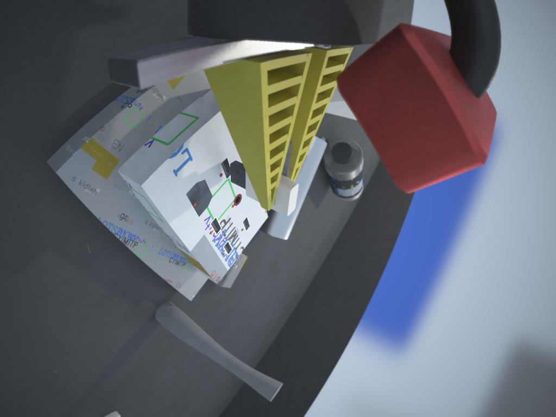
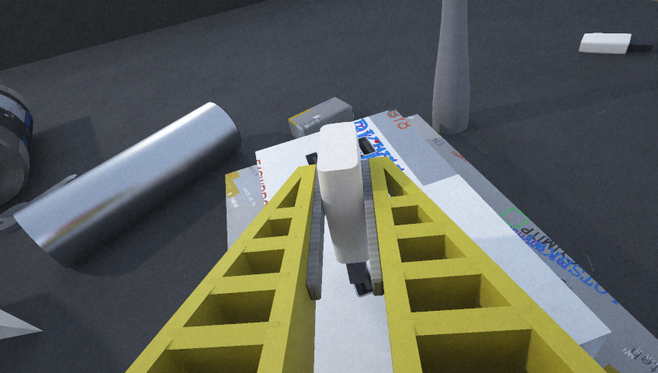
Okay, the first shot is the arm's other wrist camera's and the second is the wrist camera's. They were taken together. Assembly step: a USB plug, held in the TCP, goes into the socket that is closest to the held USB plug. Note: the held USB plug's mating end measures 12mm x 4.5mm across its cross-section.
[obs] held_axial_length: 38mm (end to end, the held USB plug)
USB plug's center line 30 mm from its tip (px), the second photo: [342, 176]
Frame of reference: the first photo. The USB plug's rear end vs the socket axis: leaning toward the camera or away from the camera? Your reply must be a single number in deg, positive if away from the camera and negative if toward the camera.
-1
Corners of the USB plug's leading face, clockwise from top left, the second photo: [348, 247], [365, 246], [367, 283], [350, 284]
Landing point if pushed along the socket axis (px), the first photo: [226, 168]
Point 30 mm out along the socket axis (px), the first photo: [272, 188]
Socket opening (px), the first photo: [226, 168]
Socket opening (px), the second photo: [360, 274]
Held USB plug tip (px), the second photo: [357, 264]
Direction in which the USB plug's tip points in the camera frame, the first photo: [-0.82, -0.42, 0.38]
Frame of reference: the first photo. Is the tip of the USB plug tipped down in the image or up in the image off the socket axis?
Up
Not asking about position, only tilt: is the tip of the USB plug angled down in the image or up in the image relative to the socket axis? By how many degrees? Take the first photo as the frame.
Up, 2°
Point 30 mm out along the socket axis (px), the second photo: [341, 193]
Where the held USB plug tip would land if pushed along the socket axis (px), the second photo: [360, 274]
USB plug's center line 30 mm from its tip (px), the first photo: [279, 193]
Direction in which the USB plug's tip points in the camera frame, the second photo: [0.15, 0.77, 0.62]
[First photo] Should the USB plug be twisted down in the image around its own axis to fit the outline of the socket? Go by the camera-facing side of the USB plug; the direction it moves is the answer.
Yes
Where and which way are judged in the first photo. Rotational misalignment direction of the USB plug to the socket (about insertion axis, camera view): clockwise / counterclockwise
clockwise
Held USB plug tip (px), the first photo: [233, 171]
